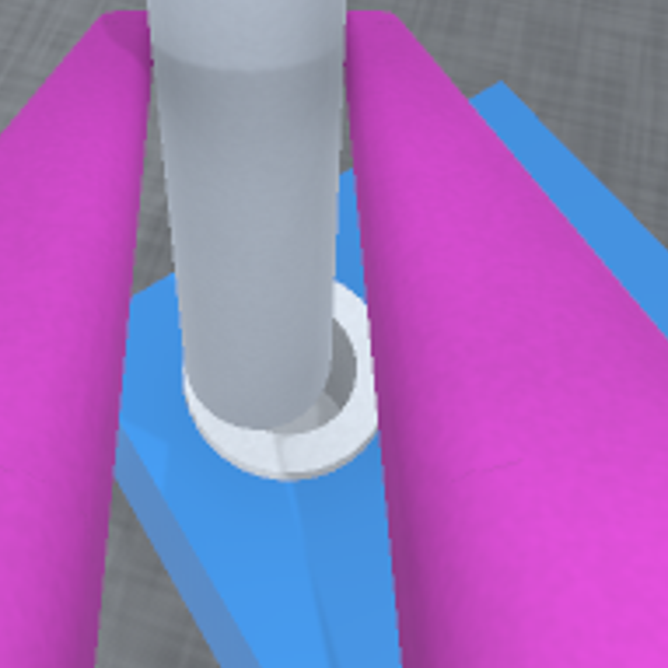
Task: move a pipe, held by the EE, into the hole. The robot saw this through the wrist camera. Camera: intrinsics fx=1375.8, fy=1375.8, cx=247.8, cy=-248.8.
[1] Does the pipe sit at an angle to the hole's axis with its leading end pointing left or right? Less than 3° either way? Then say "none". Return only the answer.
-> none
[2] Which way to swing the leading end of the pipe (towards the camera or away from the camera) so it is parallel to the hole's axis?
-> towards
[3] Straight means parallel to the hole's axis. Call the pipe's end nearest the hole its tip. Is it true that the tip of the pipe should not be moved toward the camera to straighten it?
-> No
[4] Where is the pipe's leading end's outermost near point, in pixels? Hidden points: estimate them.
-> [255, 429]
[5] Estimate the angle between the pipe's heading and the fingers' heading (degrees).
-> 73°
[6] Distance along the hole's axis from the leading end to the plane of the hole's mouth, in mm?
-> 12.1 mm
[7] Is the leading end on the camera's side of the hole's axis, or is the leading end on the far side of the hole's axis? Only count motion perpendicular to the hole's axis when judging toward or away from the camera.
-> camera's side
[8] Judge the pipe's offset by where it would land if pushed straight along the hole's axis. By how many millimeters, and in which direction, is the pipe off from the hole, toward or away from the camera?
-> 5.2 mm toward the camera
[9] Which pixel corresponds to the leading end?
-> [257, 354]
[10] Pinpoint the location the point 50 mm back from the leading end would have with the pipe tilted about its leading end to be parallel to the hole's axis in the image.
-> [260, 82]
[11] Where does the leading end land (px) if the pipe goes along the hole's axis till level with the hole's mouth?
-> [257, 405]
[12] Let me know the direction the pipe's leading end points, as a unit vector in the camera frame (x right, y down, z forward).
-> [0.02, 0.76, 0.65]
